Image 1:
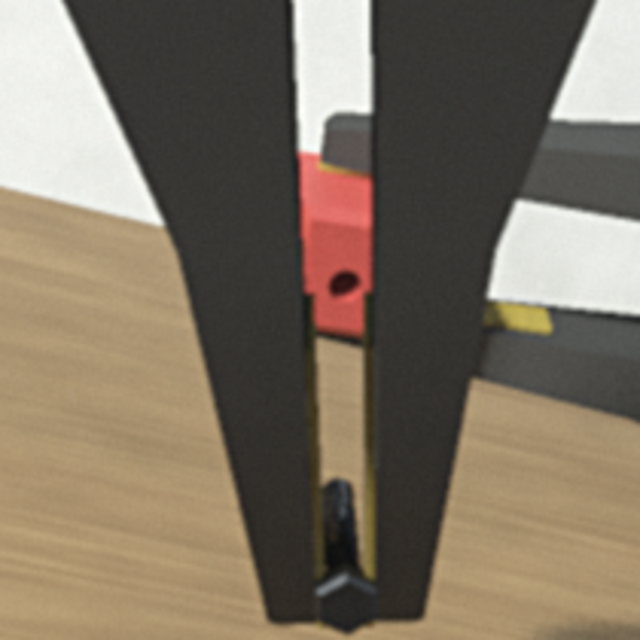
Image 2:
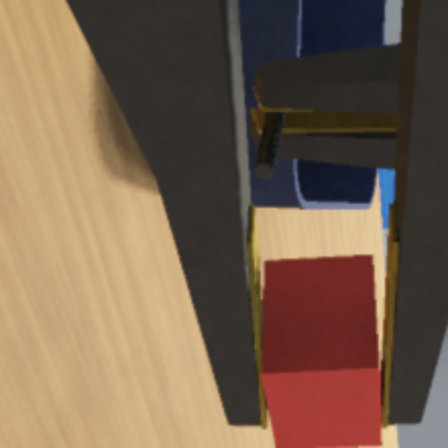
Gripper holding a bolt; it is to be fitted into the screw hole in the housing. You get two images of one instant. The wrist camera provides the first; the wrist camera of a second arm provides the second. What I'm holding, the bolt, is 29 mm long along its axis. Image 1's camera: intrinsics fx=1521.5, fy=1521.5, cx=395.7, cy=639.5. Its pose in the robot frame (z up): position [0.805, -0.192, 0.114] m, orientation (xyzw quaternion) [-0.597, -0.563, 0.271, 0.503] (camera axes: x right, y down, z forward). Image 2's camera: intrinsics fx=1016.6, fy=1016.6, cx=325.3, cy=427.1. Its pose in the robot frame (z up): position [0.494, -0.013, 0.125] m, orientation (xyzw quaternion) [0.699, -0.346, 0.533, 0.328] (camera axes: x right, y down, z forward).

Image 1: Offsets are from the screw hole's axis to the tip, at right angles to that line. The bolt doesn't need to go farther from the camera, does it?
No, it doesn't.

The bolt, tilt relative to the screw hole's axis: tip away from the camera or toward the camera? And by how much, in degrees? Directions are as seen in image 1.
8° away

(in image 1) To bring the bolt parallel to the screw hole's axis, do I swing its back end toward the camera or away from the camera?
Away

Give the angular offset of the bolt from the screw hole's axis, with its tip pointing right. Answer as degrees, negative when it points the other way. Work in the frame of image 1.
4

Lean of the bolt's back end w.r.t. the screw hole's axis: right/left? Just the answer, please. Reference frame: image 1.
Left

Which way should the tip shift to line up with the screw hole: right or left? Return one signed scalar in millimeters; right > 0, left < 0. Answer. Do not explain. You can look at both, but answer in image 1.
8.4

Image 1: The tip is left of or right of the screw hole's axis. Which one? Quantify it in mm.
8.4 mm left
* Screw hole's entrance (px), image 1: [345, 286]
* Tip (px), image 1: [337, 491]
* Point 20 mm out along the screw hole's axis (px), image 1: [366, 349]
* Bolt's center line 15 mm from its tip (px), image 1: [341, 546]
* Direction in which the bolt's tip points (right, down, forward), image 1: [-0.07, -0.49, 0.87]
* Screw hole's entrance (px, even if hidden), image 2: [316, 306]
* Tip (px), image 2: [263, 171]
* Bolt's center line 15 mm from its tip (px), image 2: [272, 127]
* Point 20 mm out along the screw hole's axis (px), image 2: [315, 222]
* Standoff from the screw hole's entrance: 38.7 mm
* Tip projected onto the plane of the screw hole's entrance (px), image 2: [260, 325]
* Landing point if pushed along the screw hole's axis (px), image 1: [300, 350]
